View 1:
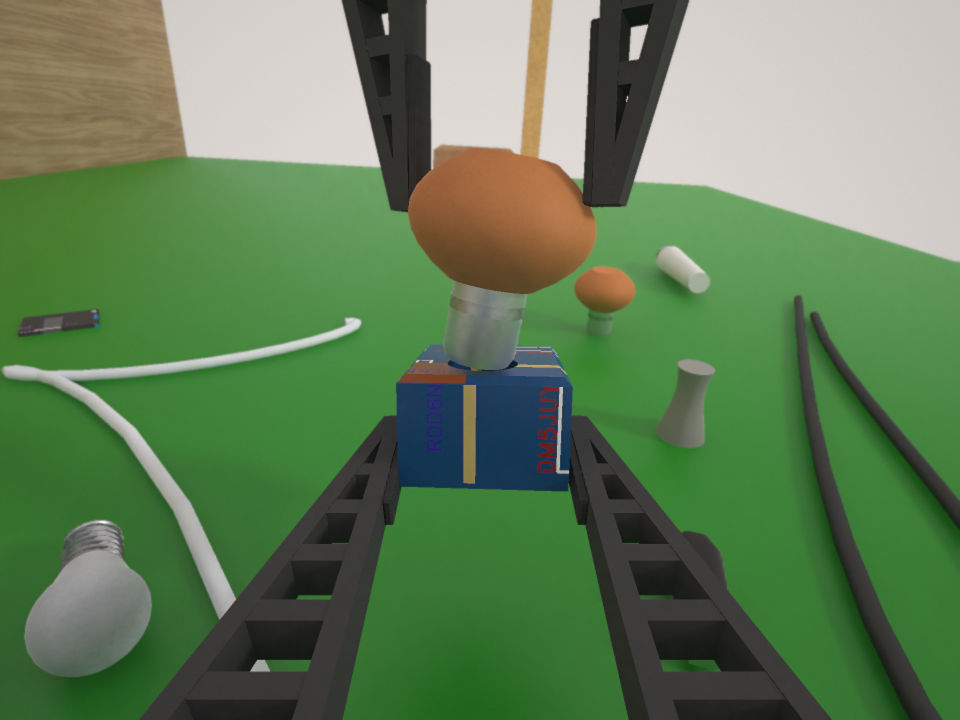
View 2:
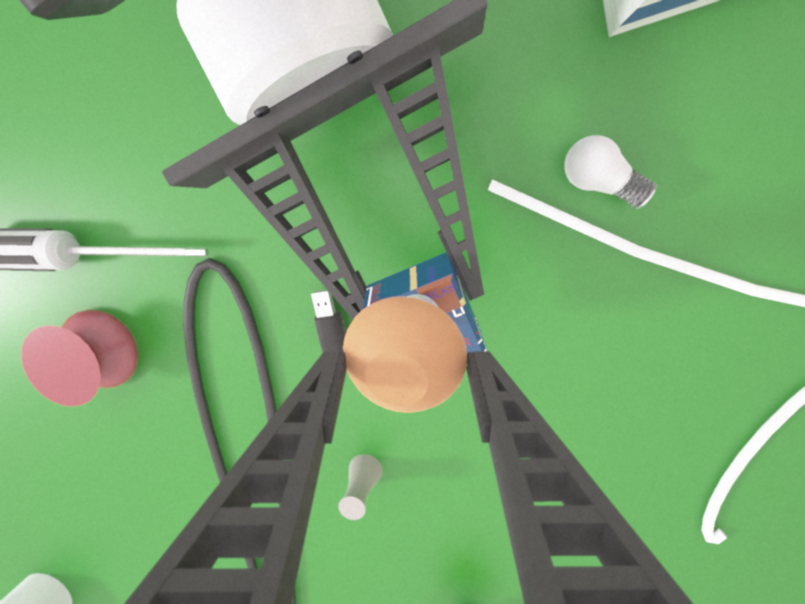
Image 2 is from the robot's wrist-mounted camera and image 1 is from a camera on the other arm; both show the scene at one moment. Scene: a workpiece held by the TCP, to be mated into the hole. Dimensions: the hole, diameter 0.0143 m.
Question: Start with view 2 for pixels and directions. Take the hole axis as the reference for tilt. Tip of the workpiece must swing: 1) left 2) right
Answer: 1
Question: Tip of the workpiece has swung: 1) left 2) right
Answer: 2
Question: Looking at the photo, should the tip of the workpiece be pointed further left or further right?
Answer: It should be pointed further left.
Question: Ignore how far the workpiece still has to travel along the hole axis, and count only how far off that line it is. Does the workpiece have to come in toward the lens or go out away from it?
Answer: out
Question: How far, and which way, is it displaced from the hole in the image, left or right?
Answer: 1 mm left
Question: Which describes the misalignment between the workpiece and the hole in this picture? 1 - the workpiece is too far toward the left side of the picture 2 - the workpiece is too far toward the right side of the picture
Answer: 1
